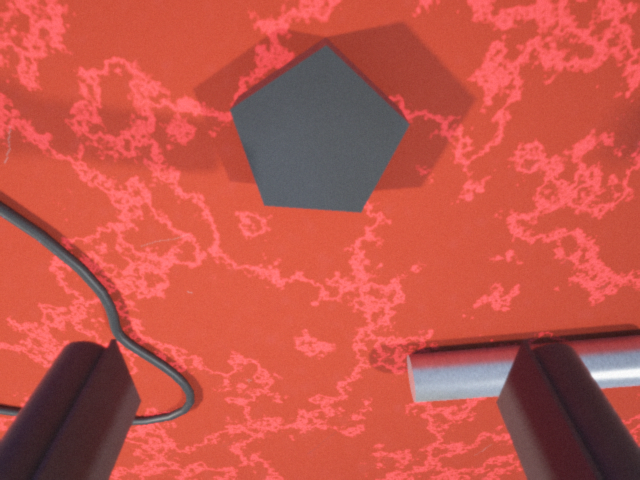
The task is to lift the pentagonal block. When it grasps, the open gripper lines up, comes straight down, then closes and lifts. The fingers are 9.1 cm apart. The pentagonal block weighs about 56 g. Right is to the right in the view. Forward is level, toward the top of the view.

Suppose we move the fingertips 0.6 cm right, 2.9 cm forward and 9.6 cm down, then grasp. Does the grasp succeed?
Yes

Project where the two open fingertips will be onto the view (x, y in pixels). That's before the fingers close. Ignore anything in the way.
[220, 122] and [448, 123]

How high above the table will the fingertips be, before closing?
1.4 cm

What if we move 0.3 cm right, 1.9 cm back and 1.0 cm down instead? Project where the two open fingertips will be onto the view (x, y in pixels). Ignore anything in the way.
[172, 384] and [487, 385]

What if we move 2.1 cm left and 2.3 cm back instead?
[74, 425] and [407, 426]
